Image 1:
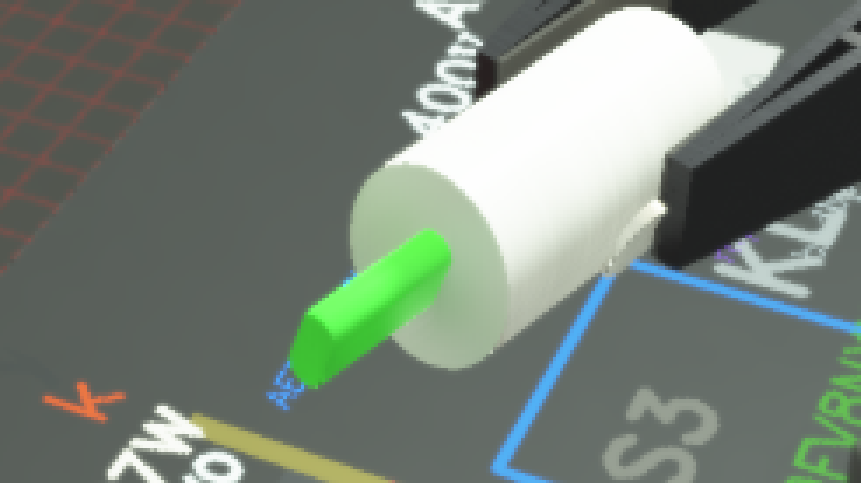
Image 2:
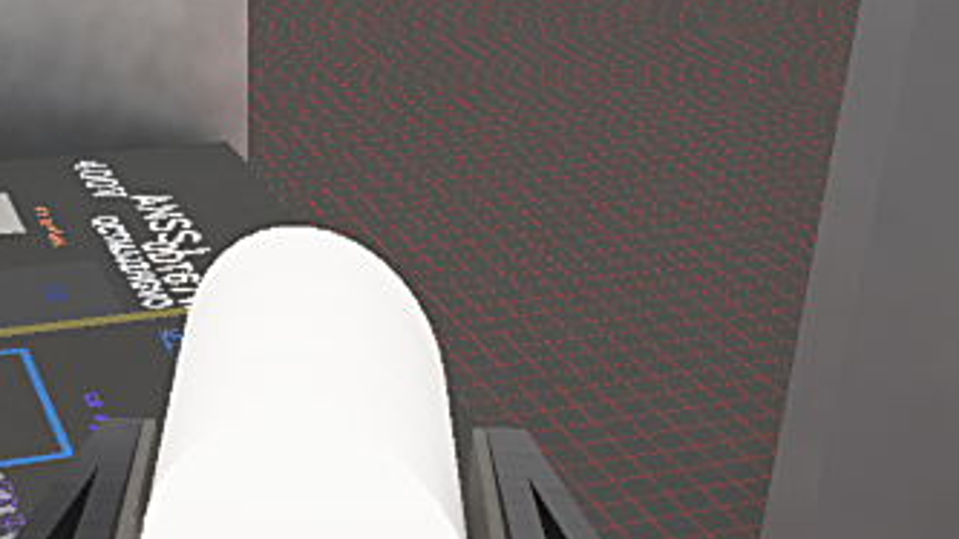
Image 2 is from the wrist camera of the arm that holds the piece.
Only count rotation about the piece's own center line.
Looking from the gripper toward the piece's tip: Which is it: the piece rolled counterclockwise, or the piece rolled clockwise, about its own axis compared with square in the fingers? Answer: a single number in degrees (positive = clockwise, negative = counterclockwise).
-19
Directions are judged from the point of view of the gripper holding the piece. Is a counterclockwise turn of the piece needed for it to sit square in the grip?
No
